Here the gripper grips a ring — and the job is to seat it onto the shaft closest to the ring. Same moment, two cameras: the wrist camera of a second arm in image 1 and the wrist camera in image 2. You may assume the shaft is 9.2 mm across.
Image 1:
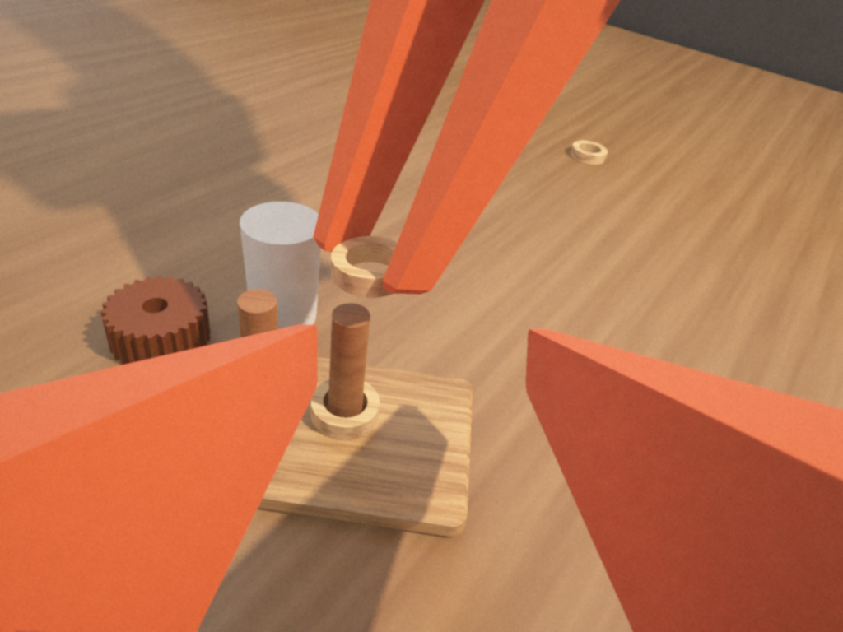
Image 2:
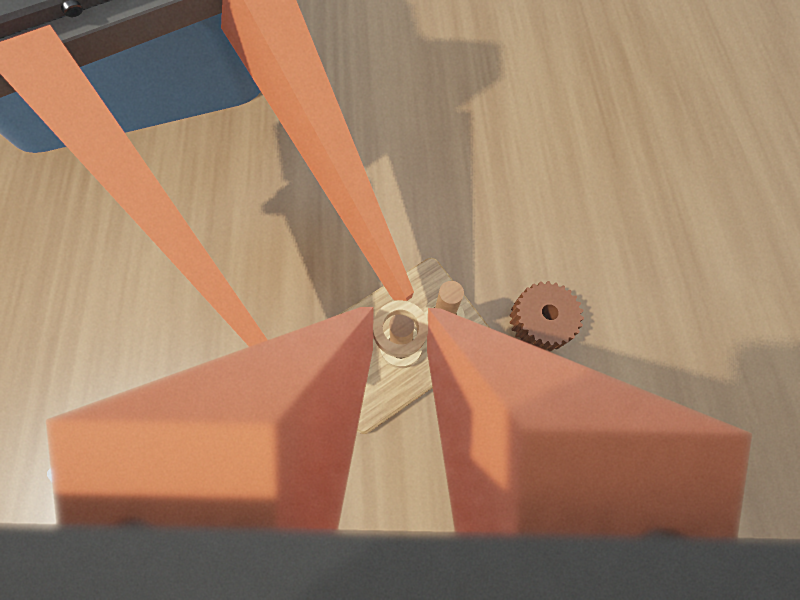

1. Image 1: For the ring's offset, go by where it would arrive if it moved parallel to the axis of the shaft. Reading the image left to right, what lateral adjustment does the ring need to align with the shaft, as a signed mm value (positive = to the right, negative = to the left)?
-4 mm

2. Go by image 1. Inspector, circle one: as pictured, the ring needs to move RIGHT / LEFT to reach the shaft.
Left

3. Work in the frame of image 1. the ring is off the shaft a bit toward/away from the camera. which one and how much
away, 3 mm

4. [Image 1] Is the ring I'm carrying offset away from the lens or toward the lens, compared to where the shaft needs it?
It's offset away from the lens.

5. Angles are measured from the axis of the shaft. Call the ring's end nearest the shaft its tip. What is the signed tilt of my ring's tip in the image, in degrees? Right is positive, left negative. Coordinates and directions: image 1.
3°

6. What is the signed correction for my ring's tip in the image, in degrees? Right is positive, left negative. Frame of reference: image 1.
-3°

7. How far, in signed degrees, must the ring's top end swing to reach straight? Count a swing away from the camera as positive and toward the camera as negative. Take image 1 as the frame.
-3°

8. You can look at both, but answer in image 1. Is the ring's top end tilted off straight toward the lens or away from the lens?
Away from the lens, 3 degrees.
